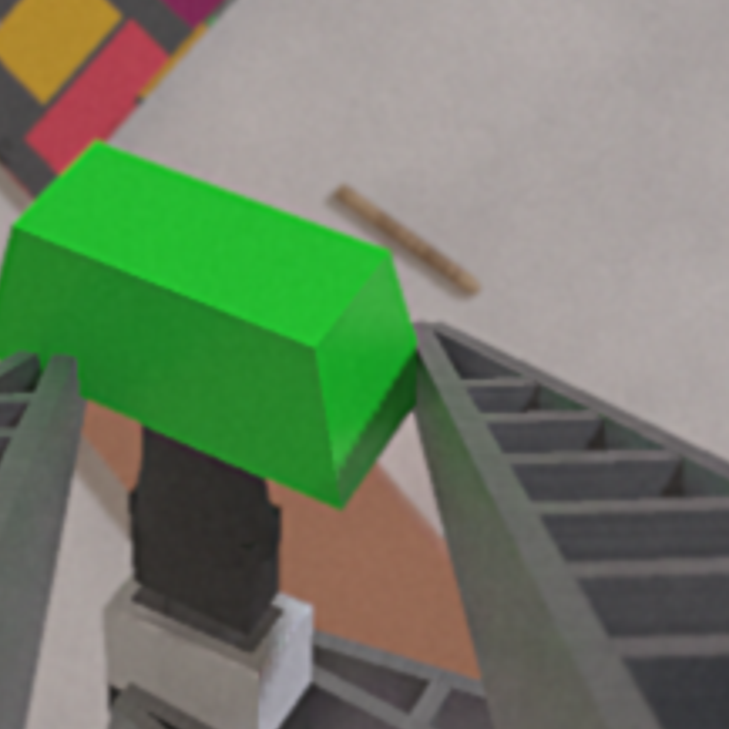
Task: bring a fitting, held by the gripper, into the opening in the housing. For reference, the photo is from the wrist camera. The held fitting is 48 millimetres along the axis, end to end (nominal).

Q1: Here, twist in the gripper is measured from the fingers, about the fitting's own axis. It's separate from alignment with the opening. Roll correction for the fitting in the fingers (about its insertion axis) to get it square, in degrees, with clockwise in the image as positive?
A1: -31°
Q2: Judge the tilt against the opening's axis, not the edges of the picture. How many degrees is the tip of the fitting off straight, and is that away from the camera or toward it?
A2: 6°, away from the camera
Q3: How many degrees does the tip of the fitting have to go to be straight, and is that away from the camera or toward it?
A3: 6°, toward the camera
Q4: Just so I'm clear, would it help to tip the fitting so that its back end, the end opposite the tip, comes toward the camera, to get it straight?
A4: No
